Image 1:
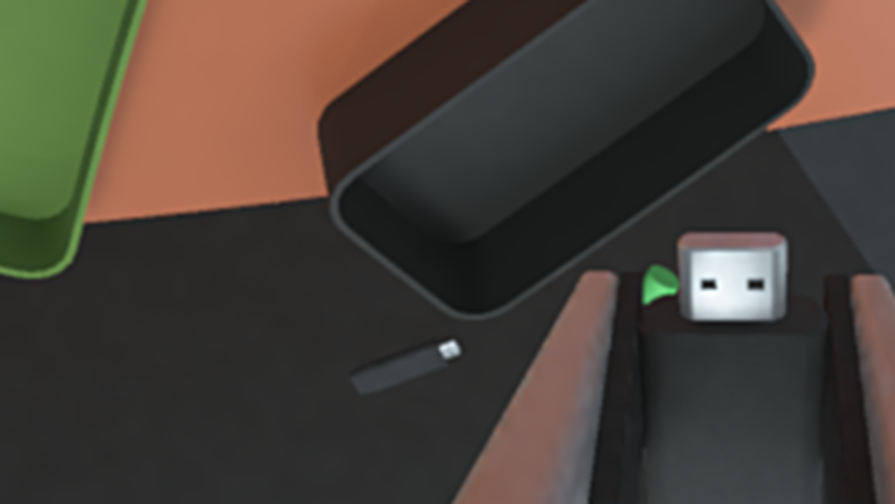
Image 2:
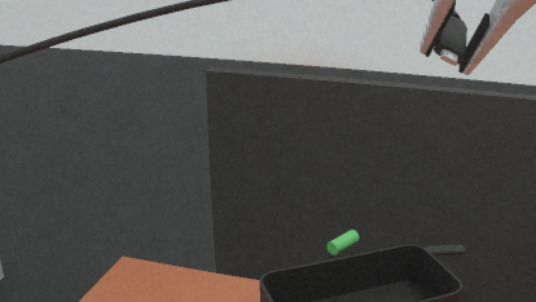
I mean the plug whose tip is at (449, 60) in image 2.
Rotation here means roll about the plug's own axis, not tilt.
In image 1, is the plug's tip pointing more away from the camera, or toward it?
toward
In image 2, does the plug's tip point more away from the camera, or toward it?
toward
